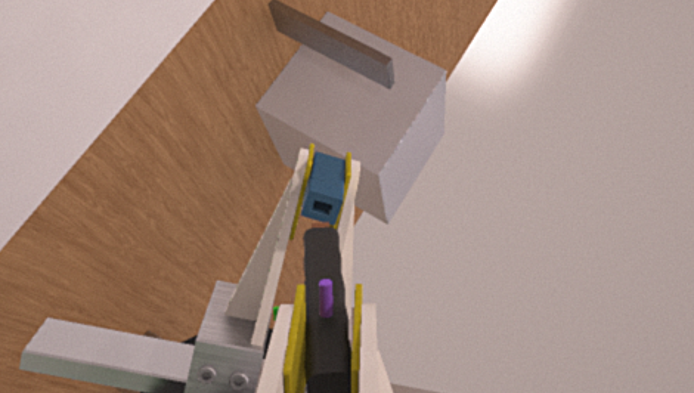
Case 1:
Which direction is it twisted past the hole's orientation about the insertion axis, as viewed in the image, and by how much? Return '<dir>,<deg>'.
counterclockwise,19
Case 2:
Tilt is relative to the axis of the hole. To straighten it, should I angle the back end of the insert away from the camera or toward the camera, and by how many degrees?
Away from the camera, 3 degrees
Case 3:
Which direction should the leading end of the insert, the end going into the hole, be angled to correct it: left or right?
right
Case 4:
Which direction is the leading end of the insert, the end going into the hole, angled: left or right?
left
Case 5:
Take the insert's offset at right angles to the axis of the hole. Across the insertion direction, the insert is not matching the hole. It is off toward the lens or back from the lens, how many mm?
Toward the lens, 1 mm.
